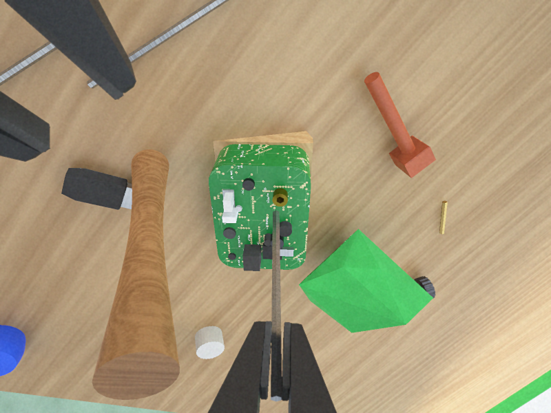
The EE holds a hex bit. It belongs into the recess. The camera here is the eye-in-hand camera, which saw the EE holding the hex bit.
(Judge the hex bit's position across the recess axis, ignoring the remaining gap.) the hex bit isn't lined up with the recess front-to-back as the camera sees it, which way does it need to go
forward, toward the camera
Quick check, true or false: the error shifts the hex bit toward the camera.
False
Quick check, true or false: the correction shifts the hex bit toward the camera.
True
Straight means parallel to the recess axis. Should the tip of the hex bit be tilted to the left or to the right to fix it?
The tip should be tilted to the right.
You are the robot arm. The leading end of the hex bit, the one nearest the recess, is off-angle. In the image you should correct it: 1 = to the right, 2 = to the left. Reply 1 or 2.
1
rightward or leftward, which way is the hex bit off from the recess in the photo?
leftward
